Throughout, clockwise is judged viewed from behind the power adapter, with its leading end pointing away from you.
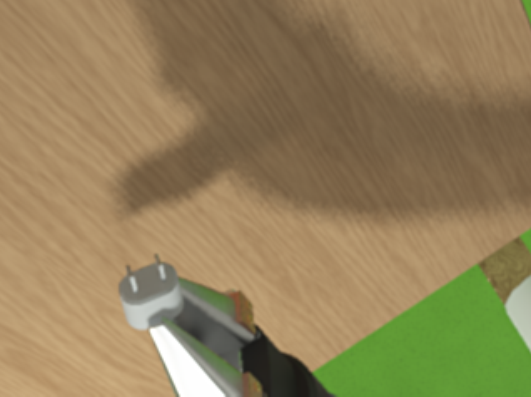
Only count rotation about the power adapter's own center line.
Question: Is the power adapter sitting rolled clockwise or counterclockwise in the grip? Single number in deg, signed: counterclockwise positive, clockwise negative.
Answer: -16
